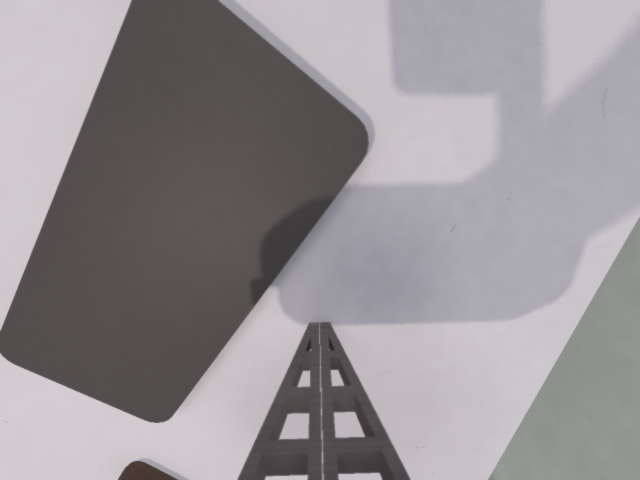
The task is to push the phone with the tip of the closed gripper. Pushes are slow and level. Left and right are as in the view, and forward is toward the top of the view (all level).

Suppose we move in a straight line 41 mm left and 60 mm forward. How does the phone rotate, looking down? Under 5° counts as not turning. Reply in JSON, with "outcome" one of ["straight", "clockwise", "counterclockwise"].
{"outcome": "counterclockwise"}

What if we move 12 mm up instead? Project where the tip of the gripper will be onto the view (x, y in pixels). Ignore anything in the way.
(320, 347)
